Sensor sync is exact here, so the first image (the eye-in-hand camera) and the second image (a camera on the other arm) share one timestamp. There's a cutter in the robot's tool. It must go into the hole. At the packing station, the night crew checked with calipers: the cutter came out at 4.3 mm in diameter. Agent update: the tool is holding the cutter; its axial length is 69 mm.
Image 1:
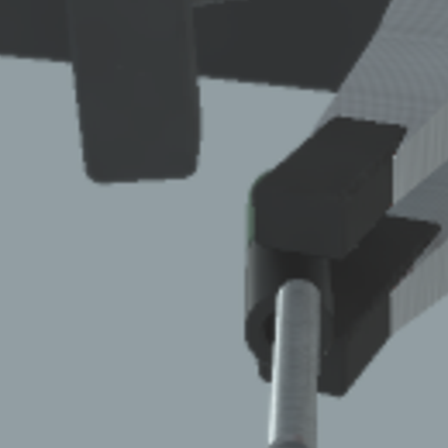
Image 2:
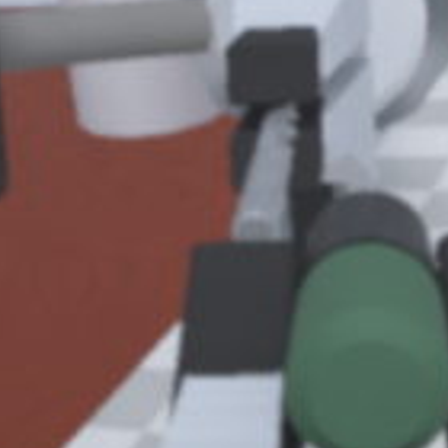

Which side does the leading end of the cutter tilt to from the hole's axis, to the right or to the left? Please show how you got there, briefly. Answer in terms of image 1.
Leading end at [298, 296]
20 mm back along its center line: [294, 392]
If it were straight, that would be at [302, 394]
The difference has a component of 8.1 px to the left
At about 10.68 px/mm, that's 8.1 / 10.68 = 0.8 mm
Its tail end leans asin(0.8 / 20) = 2° that way, so its leading end points to the right
Final answer: right
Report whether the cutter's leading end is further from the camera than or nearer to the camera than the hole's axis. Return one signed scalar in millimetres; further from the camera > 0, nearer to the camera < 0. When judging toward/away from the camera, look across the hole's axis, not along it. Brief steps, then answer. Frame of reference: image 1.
Image 1: leading end at [298, 296], hole at [289, 332]
Image 2: leading end at [254, 234], hole at [369, 248]
Let g be the gap along the axis, d the offset away from image 1's camera, and s the offset to the right in image 1
s ≈ 1.1 mm
In image 1 it looks -3.8 mm out along the axis: 0.48 g + 0.88 d - 0.01 s = -3.8
In image 2 it looks -10.6 mm across the axis (right is positive): 1.0 d + 0.02 s = -10.6
Solving: g = 11.6 mm, d = -10.6 mm
Final answer: -10.6
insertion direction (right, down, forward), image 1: [-0.02, -0.43, 0.90]
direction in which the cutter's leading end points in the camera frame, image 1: [0.02, -0.42, 0.91]
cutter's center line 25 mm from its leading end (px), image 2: [268, 175]
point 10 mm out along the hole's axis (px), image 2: [369, 223]
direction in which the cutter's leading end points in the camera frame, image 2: [-0.01, 0.03, -1.00]
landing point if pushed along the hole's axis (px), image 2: [244, 264]
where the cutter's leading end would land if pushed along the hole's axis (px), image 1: [296, 248]
